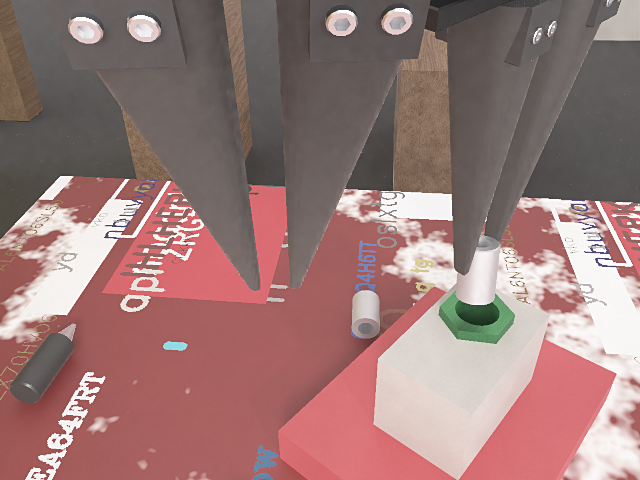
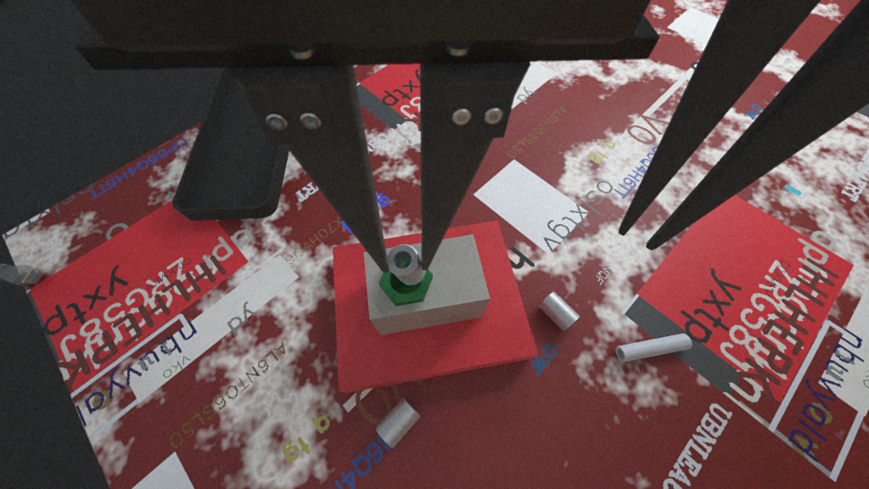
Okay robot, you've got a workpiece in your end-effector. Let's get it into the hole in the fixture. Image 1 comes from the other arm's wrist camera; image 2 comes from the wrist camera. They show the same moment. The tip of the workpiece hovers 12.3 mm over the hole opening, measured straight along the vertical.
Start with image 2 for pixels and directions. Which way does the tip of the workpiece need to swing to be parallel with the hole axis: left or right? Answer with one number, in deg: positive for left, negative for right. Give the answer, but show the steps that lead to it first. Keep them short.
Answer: Tip at (411, 271)
20 mm back along its center line: (404, 262)
If it were straight, that would be at (408, 257)
The difference has a component of 4.9 px left
At about 1.82 px/mm, that's 4.9 / 1.82 = 2.7 mm
Its rear end leans asin(2.7 / 20) = 8° that way, so its tip points right
Answer: 8
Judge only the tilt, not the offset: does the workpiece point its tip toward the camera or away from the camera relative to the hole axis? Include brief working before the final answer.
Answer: Tip at (411, 271)
20 mm back along its center line: (404, 262)
If it were straight, that would be at (408, 257)
The difference has a component of 4.1 px toward the camera
At about 1.65 px/mm, that's 4.1 / 1.65 = 2.5 mm
Its rear end leans asin(2.5 / 20) = 7° that way, so its tip points away from the camera
Answer: away
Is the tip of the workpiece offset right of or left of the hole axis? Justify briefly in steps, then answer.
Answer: Tip at (411, 271), hole at (405, 278)
Gap along the axis ≈ 12.3 mm
Pushed straight in, it lands at (412, 278)
Its miss has a component of 7.2 px right
Scale that way ≈ 1.57 px/mm
Offset = 7.2 / 1.57 = 4.6 mm
Answer: right
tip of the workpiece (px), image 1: (475, 295)
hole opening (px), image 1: (477, 310)
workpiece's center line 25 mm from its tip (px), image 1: (479, 246)
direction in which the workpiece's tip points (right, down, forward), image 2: [0.13, 0.31, 0.94]
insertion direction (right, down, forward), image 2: [0.03, 0.45, 0.89]
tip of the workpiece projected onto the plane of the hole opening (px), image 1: (471, 315)
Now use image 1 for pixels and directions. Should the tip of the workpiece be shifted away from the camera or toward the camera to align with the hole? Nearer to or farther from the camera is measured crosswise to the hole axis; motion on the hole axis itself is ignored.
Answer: away
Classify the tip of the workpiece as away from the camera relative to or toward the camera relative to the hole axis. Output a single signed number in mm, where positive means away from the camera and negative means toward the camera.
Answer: -4.1
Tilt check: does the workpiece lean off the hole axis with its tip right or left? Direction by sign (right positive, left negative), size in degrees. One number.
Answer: 4
